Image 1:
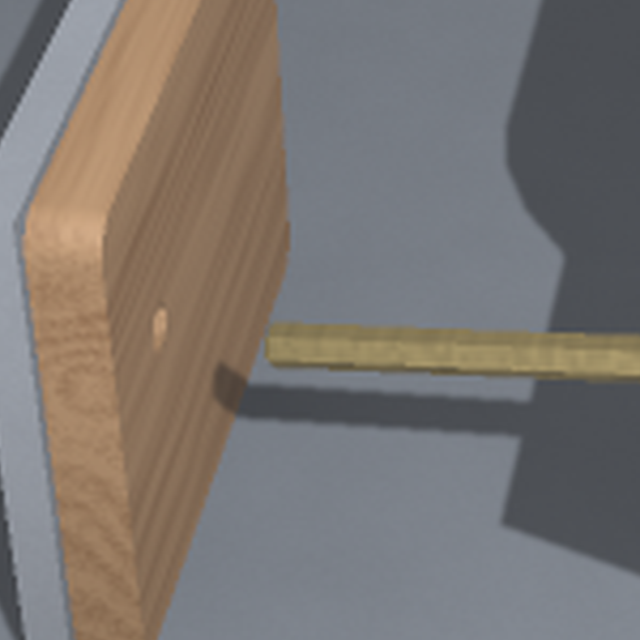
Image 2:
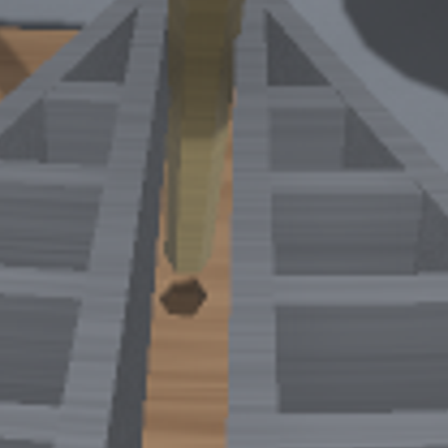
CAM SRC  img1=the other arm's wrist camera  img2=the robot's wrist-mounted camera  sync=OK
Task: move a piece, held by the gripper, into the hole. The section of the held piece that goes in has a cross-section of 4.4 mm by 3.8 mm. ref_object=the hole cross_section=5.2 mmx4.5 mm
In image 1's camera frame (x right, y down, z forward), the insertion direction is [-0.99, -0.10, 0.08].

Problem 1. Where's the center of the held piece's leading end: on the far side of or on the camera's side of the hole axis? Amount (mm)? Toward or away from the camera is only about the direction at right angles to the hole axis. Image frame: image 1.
Camera's side, 0.7 mm
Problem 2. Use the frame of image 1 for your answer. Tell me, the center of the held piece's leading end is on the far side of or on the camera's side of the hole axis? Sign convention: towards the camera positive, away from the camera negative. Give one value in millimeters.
0.7
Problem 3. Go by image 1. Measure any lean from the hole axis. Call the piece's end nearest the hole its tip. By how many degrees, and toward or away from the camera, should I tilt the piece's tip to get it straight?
7 degrees, toward the camera.
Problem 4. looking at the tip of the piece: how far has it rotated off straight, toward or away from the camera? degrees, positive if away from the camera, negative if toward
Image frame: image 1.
+7°
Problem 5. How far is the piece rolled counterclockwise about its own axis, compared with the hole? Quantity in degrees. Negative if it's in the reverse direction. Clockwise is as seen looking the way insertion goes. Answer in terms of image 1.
-1
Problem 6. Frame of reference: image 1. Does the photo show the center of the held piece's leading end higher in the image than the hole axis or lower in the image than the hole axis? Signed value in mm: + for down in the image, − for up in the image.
0.5
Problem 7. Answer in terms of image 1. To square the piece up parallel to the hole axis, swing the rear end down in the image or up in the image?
Down
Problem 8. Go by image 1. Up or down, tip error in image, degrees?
Down 4°
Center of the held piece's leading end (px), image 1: [270, 344]
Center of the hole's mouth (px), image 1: [159, 327]
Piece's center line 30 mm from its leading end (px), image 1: [580, 357]
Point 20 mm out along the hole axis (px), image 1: [366, 349]
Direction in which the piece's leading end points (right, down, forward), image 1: [-0.98, -0.03, 0.19]
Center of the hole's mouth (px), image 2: [182, 295]
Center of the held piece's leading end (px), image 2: [188, 255]
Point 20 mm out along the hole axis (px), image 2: [176, 216]
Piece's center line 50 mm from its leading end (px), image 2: [203, 39]
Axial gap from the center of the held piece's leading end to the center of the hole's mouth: 10.9 mm
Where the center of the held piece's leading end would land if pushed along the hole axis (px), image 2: [190, 296]
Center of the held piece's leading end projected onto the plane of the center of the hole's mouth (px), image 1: [157, 332]
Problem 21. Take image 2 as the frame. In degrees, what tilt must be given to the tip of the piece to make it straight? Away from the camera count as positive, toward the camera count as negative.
-8°
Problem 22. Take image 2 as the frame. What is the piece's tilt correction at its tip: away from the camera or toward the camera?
The tip needs 8° toward the camera.
